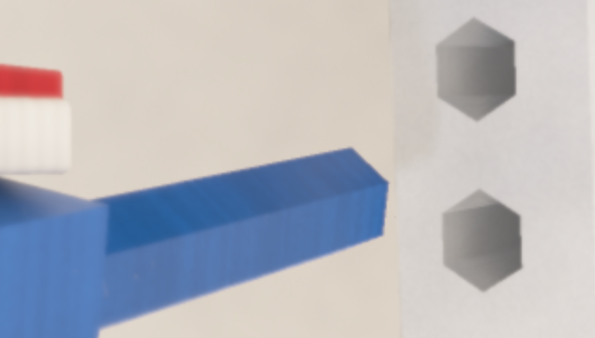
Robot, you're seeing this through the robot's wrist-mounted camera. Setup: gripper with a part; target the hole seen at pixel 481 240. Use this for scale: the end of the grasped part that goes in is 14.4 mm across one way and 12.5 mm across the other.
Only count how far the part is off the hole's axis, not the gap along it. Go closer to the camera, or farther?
Closer.

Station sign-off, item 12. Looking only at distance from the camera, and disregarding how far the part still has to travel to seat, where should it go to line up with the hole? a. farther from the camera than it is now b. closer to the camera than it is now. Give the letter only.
b

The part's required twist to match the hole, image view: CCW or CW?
CCW

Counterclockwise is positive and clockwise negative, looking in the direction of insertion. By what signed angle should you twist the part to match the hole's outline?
+11°

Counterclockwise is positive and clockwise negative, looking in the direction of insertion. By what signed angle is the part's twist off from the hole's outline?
-11°

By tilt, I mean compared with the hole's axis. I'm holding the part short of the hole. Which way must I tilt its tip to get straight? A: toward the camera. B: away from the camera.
A

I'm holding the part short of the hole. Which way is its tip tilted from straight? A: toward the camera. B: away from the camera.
B

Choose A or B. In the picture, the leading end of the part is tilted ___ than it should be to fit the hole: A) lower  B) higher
B

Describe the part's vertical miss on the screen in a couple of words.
Too far up

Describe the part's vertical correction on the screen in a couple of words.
Move it down

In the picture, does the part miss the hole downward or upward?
It misses upward in the picture.
